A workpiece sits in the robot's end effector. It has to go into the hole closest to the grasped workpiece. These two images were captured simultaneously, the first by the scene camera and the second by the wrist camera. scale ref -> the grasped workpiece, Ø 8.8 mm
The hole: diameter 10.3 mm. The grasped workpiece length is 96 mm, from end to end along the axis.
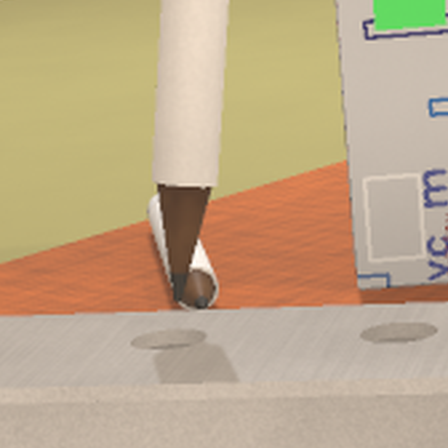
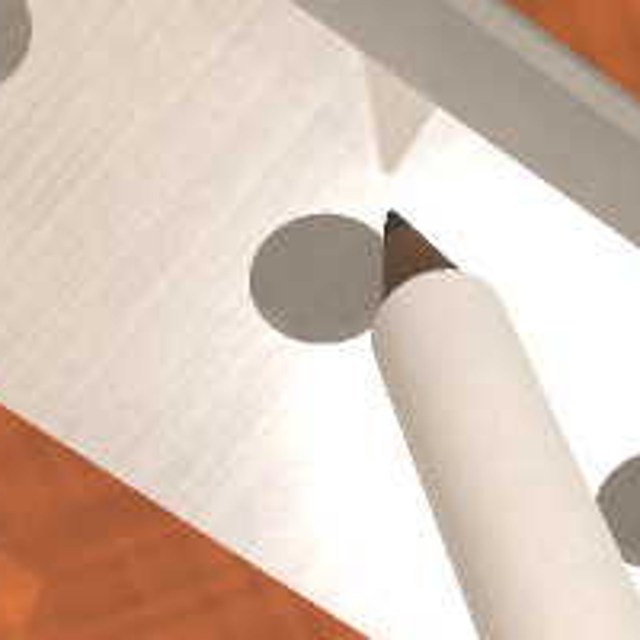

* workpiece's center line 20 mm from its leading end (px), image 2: x=453, y=363
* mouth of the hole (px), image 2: x=324, y=279
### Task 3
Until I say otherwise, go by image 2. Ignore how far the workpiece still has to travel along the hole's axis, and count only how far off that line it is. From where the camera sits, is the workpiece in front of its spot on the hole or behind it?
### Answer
in front
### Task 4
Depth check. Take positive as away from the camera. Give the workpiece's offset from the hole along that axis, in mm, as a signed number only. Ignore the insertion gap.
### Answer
-6.5
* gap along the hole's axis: 0.31 cm
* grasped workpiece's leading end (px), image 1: x=177, y=301
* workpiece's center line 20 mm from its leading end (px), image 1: x=186, y=152
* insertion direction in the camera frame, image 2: [-0.12, -0.34, 0.93]
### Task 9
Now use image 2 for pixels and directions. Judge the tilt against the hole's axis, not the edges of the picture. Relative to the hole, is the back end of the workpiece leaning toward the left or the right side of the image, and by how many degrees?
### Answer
Toward the right side, 10 degrees
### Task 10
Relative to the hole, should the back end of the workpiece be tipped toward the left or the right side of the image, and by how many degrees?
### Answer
Toward the left side, 10 degrees
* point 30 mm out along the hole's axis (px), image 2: x=318, y=525
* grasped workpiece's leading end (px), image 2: x=391, y=216
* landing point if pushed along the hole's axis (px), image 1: x=179, y=323
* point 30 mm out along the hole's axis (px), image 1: x=144, y=112
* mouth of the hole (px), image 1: x=169, y=339
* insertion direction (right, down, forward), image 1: [0.08, 0.93, 0.36]
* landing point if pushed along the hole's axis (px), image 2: x=391, y=194
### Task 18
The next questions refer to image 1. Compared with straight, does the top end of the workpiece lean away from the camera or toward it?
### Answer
away
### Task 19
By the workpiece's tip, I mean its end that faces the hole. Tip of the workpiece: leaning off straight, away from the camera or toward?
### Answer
Toward
